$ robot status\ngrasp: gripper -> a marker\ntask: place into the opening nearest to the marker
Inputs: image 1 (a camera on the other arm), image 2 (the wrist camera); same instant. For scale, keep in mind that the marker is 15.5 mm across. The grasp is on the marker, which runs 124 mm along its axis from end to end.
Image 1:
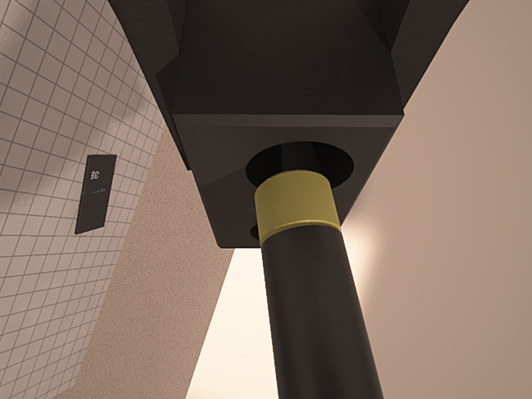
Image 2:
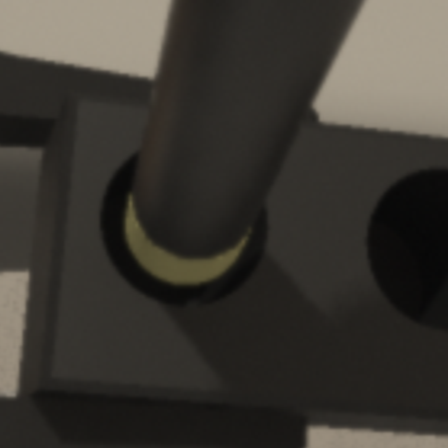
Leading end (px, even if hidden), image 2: (184, 228)
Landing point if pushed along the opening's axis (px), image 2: (178, 233)
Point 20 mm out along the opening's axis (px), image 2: (217, 191)
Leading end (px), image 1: (291, 189)
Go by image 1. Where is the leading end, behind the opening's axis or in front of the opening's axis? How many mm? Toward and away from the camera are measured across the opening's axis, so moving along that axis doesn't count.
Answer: In front, 1.0 mm
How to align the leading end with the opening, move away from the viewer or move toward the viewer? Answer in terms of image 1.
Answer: Away
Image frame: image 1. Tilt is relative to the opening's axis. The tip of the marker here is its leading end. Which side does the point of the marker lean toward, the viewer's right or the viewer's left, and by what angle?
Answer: The viewer's left, 7°
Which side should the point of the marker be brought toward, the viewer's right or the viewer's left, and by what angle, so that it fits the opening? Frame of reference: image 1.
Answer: The viewer's right, 7°
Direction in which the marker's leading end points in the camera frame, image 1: [-0.11, -0.85, 0.52]
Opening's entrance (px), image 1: (299, 172)
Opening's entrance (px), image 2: (185, 221)
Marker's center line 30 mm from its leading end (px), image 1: (319, 343)
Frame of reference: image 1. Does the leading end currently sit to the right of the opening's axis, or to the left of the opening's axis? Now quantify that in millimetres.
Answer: Left, 1.7 mm
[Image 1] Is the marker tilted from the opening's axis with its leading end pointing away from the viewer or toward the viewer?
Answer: Away
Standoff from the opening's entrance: 4.5 mm
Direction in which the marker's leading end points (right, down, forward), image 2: [-0.13, 0.38, 0.92]
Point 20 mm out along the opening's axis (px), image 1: (303, 264)
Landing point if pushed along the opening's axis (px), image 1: (290, 170)
